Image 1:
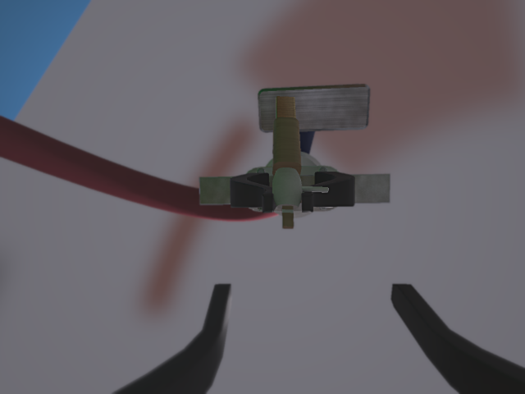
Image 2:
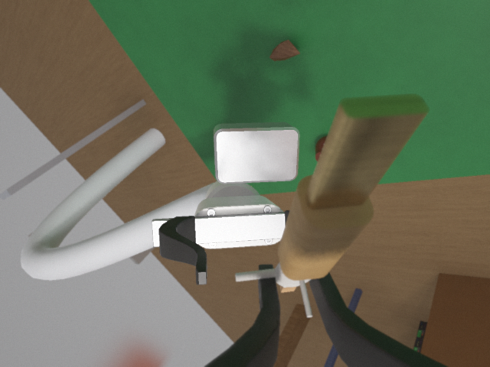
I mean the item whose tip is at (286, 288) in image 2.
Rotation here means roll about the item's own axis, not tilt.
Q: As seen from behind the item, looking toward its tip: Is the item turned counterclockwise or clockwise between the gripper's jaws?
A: counterclockwise
